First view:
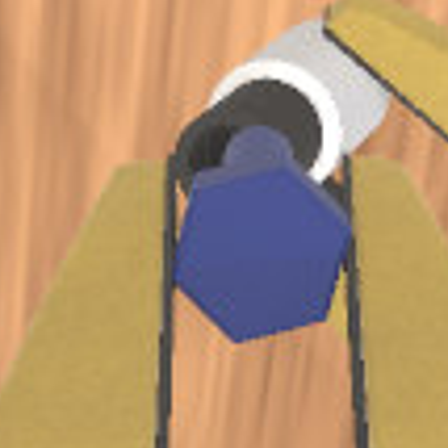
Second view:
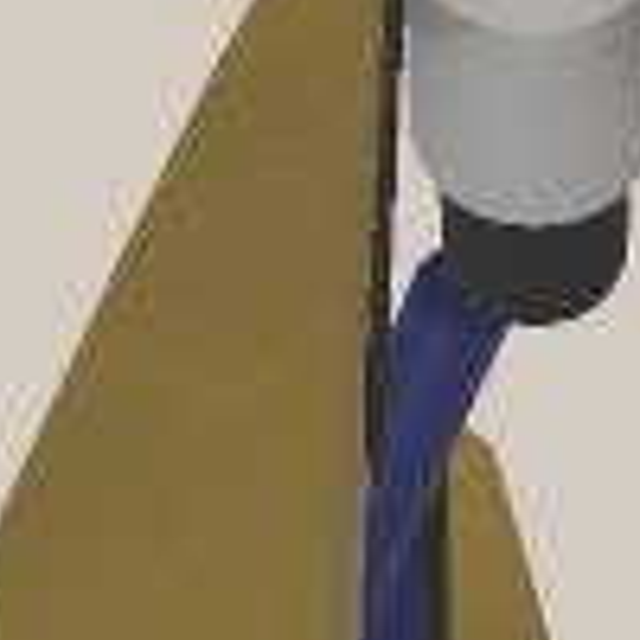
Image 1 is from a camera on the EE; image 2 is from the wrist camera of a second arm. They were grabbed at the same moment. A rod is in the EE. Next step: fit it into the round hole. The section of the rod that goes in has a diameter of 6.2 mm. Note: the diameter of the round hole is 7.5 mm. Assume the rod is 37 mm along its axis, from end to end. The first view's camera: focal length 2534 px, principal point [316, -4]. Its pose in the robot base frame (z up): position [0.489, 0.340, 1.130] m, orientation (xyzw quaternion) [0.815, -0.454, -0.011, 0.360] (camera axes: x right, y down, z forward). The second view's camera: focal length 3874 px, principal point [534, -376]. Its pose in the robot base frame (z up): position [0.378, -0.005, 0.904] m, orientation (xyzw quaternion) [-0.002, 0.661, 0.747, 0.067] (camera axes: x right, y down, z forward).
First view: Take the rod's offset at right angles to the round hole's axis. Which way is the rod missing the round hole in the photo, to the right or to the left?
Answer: It's missing it to the right.

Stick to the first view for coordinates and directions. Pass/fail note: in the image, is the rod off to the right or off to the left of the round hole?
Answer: Off to the right

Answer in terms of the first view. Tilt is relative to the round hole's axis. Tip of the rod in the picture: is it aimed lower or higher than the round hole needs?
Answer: lower

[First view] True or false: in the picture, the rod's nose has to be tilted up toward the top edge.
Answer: True

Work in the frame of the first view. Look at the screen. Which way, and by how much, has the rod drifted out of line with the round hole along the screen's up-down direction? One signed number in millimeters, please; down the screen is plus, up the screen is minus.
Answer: -1.7 mm

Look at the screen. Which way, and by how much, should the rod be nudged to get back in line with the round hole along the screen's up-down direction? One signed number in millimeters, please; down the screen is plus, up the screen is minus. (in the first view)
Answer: +1.7 mm
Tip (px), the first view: [258, 160]
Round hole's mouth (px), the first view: [227, 167]
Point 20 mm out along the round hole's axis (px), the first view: [150, 232]
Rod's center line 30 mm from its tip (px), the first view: [260, 235]
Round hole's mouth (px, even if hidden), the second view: [534, 247]
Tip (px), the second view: [466, 290]
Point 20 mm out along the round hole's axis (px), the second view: [534, 416]
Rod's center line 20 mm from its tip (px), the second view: [375, 494]
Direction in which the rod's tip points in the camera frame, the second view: [0.28, -0.72, -0.63]
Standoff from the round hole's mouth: 2.4 mm
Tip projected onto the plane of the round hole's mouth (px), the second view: [465, 269]
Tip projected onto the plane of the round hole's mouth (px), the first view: [267, 153]

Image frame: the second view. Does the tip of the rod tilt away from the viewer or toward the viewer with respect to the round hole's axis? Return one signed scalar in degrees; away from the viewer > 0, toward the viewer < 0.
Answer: 9.0
